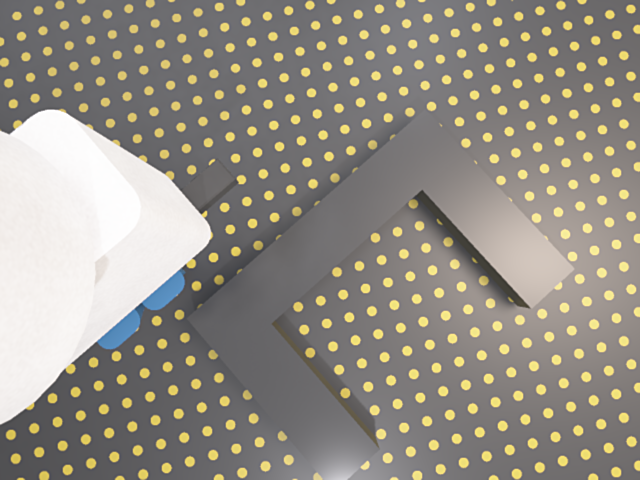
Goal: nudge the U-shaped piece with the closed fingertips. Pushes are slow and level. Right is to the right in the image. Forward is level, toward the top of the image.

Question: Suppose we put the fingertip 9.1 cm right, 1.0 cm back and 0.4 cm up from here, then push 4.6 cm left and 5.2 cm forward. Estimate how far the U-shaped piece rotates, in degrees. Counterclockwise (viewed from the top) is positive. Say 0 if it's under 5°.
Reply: 0
